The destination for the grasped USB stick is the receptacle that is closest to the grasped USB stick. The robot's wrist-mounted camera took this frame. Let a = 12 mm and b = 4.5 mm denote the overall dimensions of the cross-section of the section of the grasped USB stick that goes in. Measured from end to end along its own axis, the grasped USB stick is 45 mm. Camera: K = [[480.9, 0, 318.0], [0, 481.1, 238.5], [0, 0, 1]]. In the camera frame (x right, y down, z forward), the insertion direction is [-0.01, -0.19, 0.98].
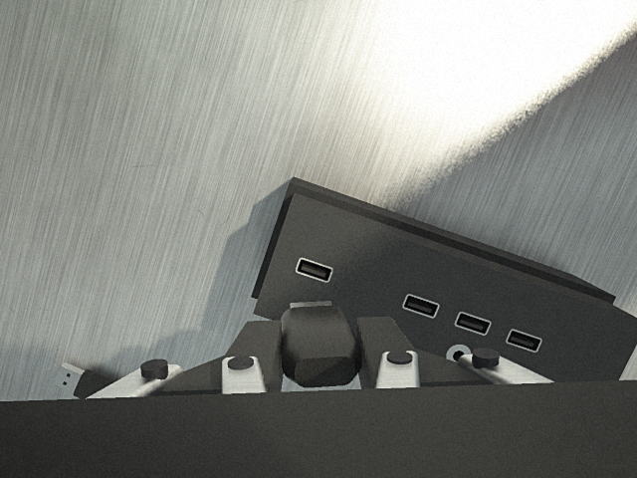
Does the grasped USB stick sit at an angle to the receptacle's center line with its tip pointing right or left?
Left
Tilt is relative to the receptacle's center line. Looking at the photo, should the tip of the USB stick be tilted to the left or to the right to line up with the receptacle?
To the right.
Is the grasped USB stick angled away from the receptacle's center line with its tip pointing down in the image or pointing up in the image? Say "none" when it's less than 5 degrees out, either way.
none
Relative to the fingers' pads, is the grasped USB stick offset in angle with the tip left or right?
Left
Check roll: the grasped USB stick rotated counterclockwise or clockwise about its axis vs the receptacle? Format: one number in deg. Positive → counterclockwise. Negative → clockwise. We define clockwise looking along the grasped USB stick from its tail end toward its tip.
21
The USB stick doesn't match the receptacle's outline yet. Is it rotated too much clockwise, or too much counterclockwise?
It's rotated too much counterclockwise.
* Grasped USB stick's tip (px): (310, 309)
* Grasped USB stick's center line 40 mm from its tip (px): (322, 363)
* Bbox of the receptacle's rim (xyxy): [296, 258, 332, 281]
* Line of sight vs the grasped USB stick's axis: 17 degrees
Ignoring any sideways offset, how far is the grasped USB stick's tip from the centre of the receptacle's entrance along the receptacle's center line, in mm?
Unclear from nearly end-on: probably 39 to 58 mm. A side view would help.
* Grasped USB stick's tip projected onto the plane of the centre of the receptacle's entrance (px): (311, 269)
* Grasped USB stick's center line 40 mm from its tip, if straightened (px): (309, 372)
